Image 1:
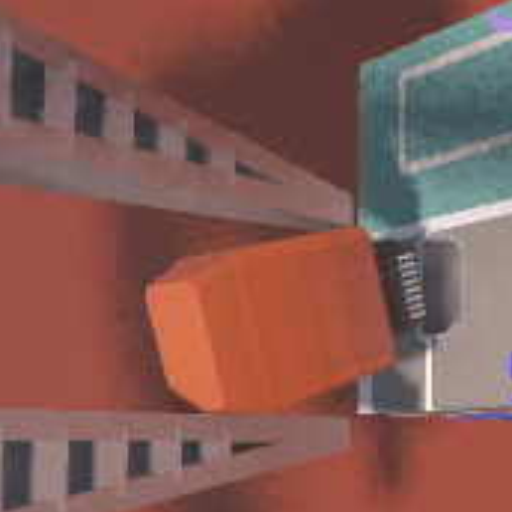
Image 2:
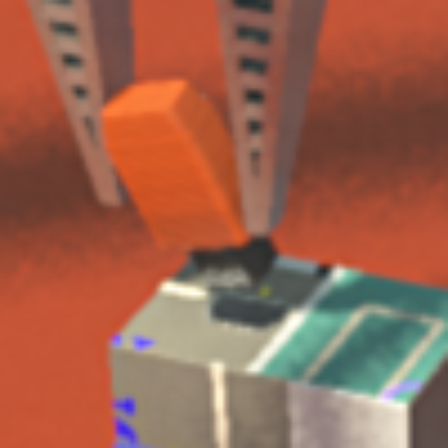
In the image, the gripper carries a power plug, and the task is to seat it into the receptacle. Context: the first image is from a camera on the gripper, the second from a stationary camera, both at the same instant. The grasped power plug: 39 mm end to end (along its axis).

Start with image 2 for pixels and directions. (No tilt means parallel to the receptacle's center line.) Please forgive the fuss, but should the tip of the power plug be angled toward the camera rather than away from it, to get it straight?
Yes
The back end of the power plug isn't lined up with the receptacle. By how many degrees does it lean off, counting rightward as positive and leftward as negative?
-21°
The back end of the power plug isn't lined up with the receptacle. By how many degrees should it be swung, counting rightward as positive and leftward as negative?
+21°
